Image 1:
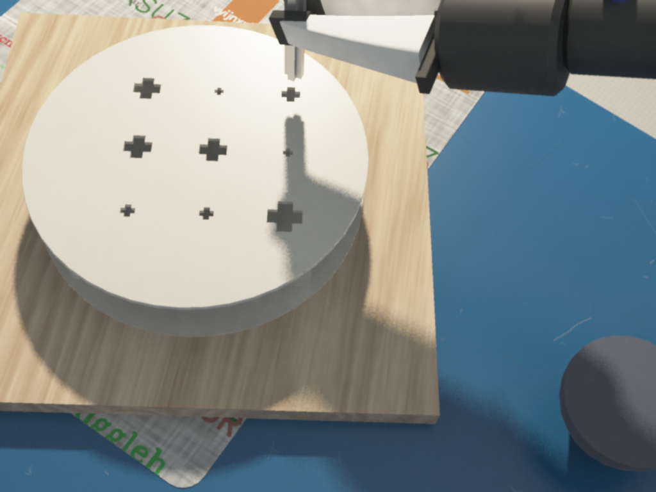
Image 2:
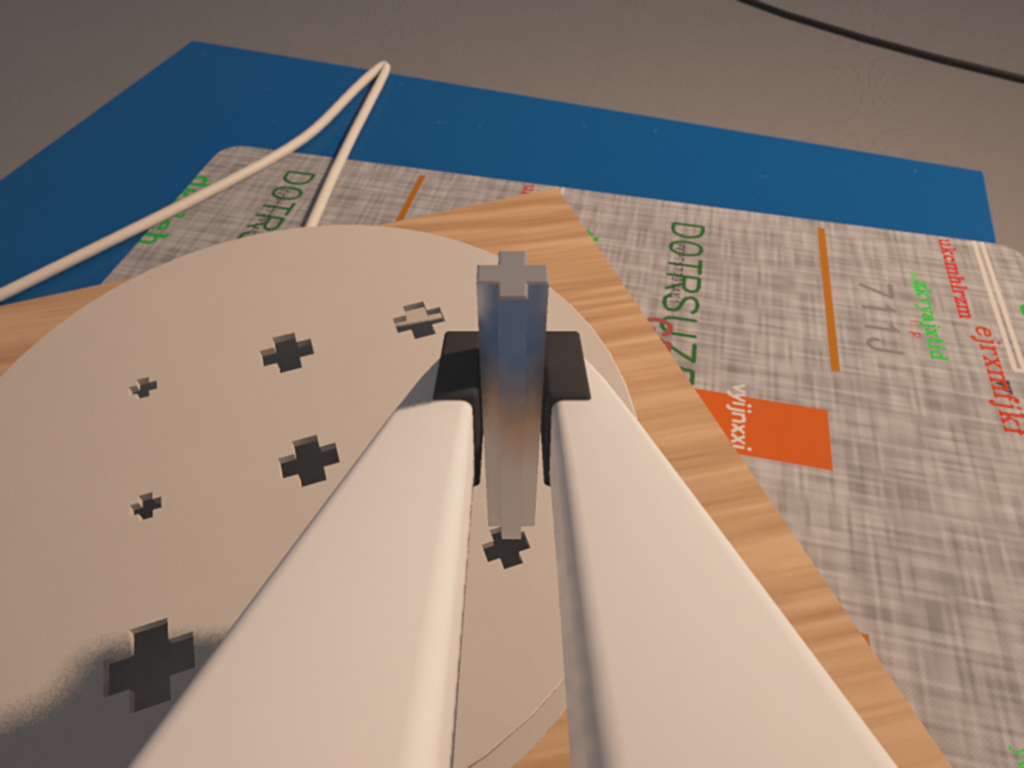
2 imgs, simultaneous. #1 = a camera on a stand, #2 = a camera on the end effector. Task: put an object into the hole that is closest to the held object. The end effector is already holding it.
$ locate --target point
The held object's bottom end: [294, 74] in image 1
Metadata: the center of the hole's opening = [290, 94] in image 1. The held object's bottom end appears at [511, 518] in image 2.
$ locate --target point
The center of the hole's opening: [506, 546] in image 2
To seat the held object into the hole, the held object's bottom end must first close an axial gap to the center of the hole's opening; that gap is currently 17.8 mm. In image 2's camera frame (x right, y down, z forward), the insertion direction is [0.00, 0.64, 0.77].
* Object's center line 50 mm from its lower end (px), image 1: [295, 14]
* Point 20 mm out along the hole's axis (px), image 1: [290, 72]
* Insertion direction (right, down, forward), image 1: [-0.05, 0.49, 0.87]
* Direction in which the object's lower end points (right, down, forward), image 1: [-0.05, 0.49, 0.87]
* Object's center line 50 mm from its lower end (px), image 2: [512, 389]
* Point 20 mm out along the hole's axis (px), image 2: [505, 508]
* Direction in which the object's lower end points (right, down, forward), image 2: [0.00, 0.64, 0.77]
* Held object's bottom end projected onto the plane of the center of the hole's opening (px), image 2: [511, 551]
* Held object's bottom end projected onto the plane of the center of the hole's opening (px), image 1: [293, 93]
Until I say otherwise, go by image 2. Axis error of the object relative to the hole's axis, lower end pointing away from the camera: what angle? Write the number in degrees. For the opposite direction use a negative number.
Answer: 0
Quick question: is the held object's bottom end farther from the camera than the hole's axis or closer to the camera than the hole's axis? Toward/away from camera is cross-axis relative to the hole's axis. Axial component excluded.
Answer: Closer
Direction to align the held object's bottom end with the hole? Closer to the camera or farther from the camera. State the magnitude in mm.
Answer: Farther, 1.5 mm
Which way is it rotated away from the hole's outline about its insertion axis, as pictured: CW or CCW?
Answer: CW
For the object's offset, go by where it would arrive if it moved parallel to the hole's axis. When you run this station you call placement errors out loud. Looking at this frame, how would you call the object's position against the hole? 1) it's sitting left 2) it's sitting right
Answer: 2
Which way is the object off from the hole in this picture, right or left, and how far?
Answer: Right, 1.4 mm
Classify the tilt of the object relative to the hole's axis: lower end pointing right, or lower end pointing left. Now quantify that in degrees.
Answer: 0 deg
